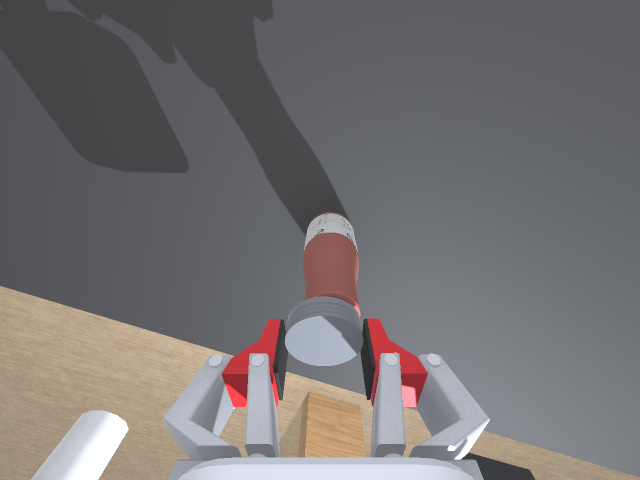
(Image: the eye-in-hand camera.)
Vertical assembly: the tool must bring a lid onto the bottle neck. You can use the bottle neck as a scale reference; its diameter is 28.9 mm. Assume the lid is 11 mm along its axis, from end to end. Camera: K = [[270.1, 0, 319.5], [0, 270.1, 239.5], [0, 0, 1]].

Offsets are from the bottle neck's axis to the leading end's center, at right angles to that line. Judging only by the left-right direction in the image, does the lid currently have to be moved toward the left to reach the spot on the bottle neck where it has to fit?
No
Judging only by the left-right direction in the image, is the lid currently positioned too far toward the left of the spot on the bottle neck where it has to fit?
Yes
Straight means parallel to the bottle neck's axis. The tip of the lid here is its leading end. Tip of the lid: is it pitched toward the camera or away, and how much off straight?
Toward, 6°
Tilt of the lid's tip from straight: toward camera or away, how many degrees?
Toward, 6°
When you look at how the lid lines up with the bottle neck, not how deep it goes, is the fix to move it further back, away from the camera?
Yes
